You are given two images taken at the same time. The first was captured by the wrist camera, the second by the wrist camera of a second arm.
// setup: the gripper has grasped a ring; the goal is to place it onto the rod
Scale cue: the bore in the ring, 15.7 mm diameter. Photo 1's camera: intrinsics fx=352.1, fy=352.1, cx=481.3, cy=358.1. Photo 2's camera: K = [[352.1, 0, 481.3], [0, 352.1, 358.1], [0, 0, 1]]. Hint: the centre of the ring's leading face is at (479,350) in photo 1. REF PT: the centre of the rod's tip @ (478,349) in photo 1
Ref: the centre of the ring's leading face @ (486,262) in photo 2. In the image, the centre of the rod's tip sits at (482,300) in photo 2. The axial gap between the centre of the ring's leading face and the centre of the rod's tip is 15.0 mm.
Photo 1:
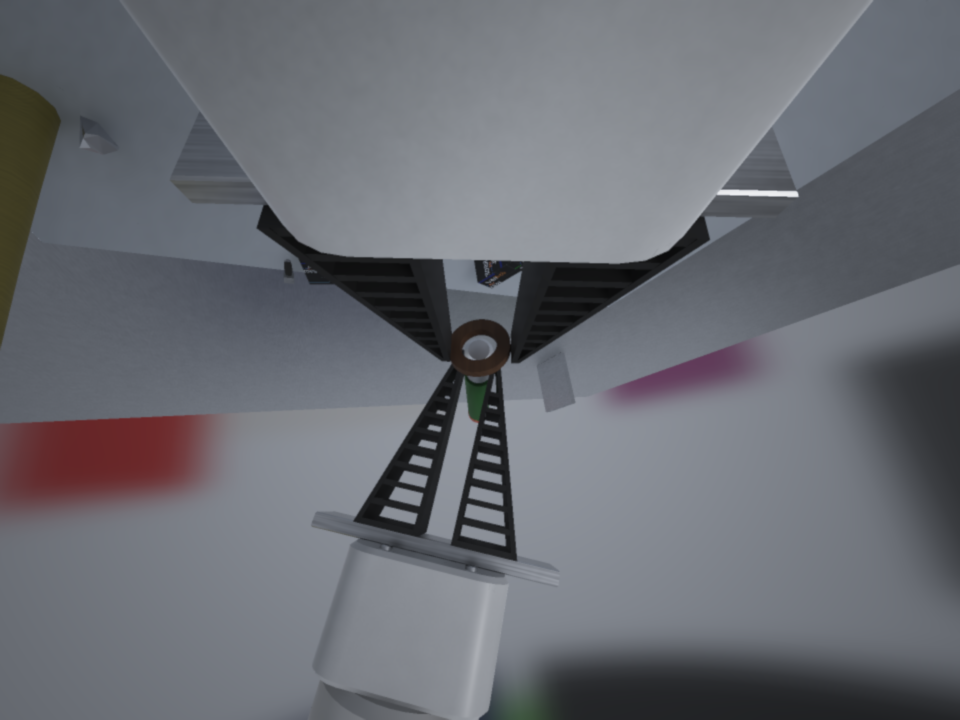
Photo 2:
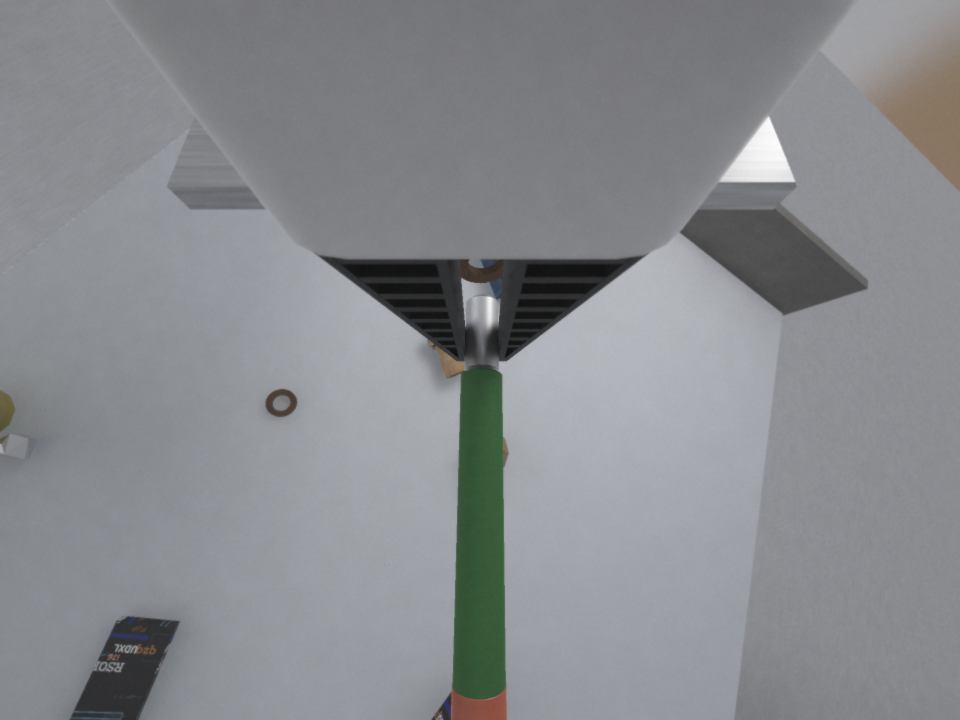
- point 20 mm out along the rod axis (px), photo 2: (482,260)
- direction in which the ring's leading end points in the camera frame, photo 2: [0.19, 0.87, -0.46]
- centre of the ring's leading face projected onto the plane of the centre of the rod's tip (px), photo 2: (486,293)
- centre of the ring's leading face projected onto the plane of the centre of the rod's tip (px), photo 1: (479,362)

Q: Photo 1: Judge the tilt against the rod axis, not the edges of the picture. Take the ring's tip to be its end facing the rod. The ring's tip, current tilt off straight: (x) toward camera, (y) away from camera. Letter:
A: x

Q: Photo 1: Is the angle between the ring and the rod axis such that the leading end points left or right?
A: right

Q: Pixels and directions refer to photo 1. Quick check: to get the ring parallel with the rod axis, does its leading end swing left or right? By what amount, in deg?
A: left, 9°

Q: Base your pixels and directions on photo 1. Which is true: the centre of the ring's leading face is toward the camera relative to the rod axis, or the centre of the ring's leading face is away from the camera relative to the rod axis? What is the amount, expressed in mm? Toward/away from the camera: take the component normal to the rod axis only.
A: toward, 6.2 mm

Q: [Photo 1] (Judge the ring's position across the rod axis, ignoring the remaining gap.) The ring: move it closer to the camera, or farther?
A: Farther
